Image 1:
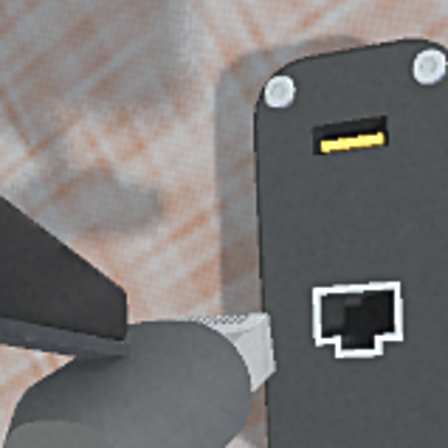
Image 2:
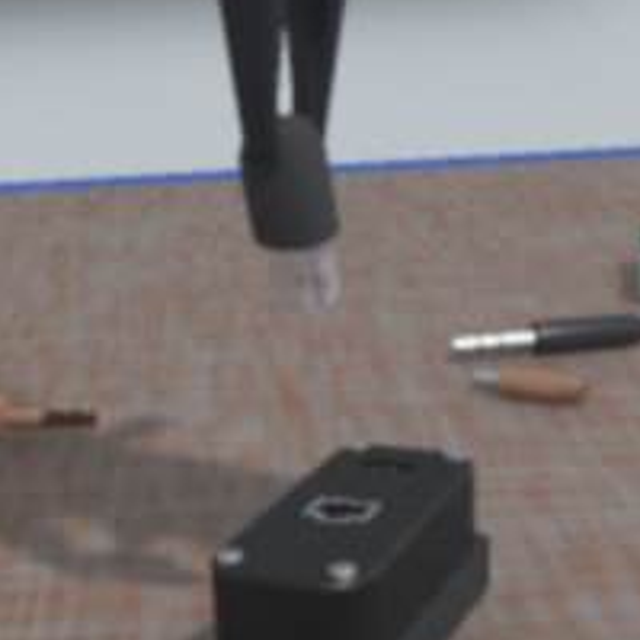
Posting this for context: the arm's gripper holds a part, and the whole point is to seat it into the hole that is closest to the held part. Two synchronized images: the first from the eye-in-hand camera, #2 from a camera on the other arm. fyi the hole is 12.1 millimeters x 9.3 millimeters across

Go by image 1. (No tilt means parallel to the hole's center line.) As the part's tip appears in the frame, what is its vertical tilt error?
Tip tilted up

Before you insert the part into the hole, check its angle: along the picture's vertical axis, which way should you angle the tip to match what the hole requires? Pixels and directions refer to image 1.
Down

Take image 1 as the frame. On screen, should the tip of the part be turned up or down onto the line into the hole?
down

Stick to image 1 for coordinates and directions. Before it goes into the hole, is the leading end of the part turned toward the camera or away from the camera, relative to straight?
away

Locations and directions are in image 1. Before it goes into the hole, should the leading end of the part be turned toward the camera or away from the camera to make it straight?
toward

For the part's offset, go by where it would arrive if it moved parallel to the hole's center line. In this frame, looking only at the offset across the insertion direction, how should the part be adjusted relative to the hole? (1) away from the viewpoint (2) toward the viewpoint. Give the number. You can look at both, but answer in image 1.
2

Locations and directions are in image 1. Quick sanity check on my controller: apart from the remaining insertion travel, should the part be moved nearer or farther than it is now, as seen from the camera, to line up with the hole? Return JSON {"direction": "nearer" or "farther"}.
{"direction": "nearer"}

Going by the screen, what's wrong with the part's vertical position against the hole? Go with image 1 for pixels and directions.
It's low

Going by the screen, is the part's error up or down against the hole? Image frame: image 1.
The error is down on the screen.

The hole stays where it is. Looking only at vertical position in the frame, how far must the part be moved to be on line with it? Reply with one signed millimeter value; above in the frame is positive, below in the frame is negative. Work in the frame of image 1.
+4.7 mm
